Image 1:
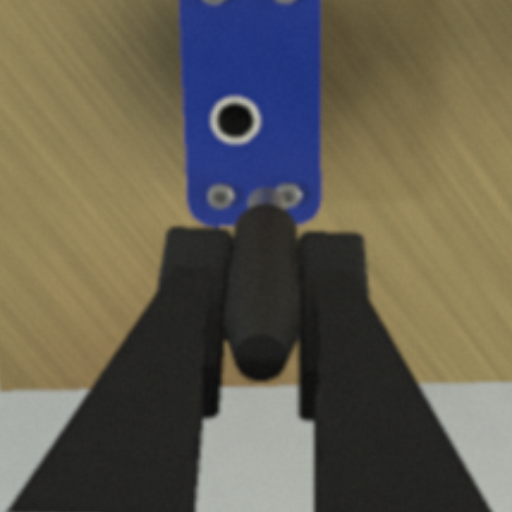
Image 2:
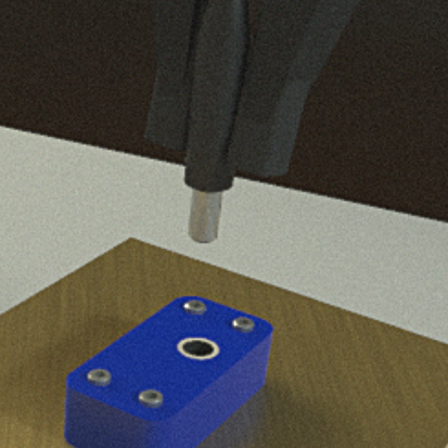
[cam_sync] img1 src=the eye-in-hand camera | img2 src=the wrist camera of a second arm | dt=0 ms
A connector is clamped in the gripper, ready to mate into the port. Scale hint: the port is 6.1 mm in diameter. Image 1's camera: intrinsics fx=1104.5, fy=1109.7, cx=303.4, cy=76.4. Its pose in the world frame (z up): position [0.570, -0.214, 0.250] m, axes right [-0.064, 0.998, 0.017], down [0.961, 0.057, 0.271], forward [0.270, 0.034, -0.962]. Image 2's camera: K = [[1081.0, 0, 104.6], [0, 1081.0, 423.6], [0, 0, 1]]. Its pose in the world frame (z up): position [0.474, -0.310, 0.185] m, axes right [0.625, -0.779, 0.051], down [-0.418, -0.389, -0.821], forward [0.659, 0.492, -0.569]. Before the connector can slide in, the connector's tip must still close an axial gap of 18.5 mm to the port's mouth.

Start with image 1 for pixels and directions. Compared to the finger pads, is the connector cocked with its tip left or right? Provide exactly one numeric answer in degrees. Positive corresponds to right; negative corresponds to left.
0.0

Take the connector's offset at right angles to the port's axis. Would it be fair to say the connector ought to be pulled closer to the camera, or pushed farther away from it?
pulled
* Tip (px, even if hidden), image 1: (266, 202)
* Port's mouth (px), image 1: (235, 120)
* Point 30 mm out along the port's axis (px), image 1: (225, 190)
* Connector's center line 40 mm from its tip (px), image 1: (261, 342)
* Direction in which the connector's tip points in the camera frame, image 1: [-0.02, -0.27, 0.96]
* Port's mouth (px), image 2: (198, 348)
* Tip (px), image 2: (202, 239)
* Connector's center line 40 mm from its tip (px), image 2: (227, 14)
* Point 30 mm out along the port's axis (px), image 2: (215, 198)
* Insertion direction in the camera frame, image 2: [-0.05, 0.82, 0.57]
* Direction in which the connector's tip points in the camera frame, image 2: [-0.05, 0.82, 0.57]
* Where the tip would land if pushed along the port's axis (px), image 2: (192, 326)
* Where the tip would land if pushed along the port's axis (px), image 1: (268, 158)
